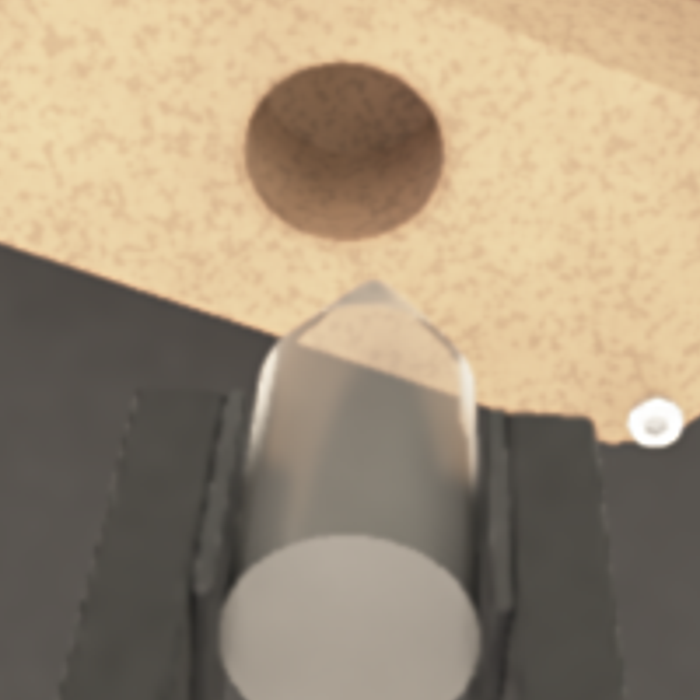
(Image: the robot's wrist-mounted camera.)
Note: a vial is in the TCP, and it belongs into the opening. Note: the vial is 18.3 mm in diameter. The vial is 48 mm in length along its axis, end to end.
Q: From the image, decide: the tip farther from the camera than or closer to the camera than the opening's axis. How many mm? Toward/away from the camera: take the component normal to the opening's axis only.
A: 1.9 mm farther
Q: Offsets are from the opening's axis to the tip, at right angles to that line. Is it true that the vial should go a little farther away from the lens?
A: No
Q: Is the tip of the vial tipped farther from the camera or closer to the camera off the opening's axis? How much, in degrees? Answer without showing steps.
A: 1° farther
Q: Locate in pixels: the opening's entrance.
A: [343, 157]
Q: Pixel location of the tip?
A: [374, 301]
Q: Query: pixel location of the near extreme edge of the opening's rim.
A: [350, 66]
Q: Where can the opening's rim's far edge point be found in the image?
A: [337, 245]
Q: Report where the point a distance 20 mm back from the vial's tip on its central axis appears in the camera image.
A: [365, 423]
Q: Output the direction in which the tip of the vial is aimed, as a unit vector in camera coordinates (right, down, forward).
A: [0.00, -0.46, 0.89]
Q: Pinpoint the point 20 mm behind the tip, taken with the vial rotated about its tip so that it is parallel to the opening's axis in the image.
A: [366, 426]
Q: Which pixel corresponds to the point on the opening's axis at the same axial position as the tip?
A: [331, 280]
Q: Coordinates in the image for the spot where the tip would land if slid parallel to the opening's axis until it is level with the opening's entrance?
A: [382, 177]
